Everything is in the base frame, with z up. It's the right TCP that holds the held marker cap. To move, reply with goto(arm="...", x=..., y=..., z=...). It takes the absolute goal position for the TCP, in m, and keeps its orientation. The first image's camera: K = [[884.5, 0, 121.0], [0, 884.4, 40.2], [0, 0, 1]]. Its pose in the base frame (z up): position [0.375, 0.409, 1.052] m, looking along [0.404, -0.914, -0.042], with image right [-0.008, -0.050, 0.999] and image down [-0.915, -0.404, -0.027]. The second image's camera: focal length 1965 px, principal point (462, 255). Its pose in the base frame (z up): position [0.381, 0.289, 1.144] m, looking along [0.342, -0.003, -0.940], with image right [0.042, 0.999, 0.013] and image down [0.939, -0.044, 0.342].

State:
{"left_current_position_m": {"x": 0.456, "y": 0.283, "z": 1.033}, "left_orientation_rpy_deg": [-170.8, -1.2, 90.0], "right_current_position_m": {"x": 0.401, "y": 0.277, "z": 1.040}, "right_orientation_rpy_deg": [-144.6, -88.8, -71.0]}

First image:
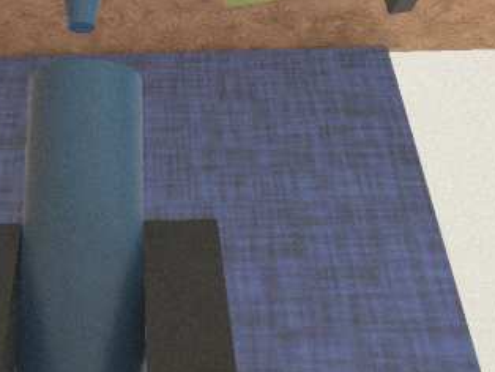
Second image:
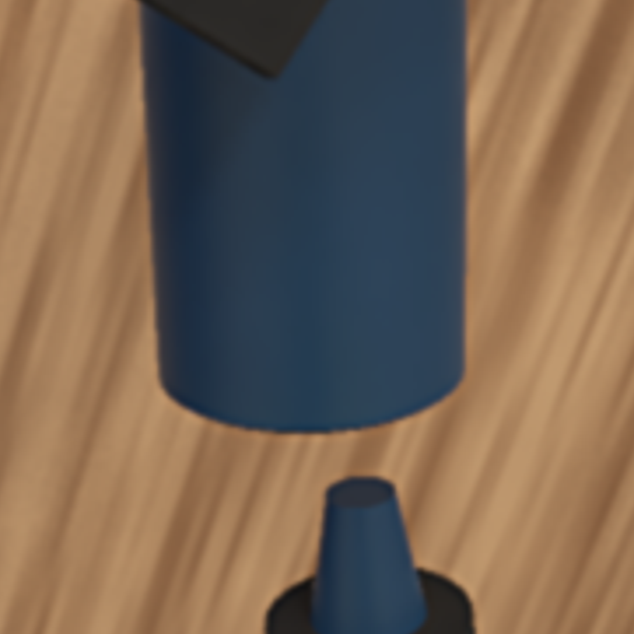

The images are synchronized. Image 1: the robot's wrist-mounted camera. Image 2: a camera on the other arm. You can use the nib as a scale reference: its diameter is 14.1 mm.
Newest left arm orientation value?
[-170.8, -1.2, 90.0]
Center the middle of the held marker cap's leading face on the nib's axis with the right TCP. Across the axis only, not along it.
goto(arm="right", x=0.401, y=0.279, z=1.039)
